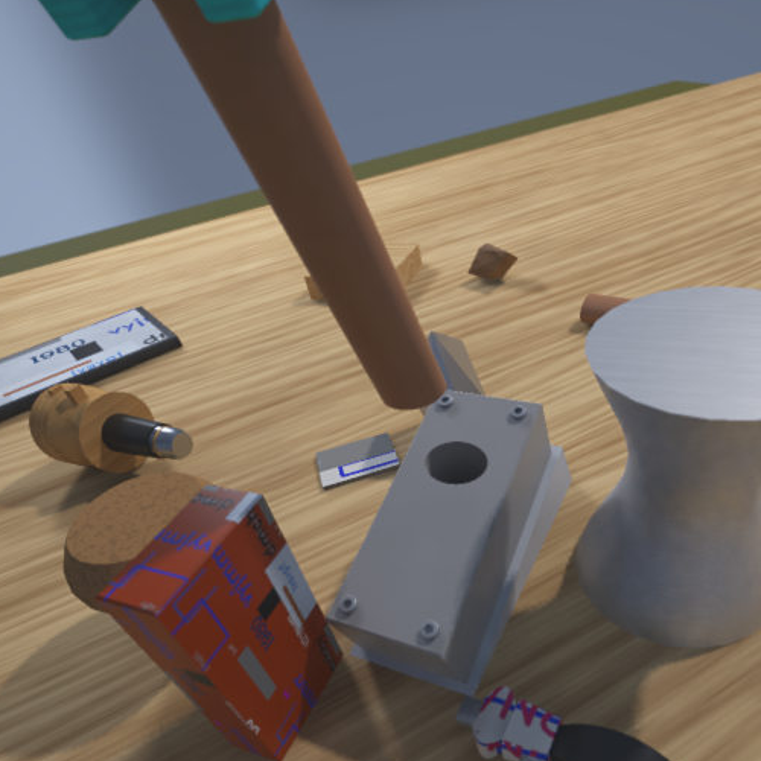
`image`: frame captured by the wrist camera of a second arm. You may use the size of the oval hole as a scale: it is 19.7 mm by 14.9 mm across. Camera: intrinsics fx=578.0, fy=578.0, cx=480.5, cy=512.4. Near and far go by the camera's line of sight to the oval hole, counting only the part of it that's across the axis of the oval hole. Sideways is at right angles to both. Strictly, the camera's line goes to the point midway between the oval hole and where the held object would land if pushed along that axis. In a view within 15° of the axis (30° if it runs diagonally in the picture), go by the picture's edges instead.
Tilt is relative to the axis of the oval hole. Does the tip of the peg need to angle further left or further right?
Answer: Further left
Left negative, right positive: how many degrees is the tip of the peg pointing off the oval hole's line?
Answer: 2°
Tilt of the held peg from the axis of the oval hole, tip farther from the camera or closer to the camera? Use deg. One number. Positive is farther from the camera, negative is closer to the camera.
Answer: -8
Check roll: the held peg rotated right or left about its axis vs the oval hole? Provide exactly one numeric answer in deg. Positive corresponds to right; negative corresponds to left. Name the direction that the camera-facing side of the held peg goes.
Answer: 0
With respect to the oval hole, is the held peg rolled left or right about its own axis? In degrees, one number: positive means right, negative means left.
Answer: 0
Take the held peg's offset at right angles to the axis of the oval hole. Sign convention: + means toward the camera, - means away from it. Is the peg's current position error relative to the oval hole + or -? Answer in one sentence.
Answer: The error is -.
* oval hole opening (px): [455, 462]
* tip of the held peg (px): [413, 390]
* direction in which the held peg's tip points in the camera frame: [0.29, 0.58, 0.76]
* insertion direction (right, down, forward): [0.22, 0.49, 0.84]
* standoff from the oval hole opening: 29 mm
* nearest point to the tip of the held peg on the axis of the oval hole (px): [426, 396]
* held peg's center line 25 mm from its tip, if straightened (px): [377, 313]
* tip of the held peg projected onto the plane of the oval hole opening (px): [444, 457]
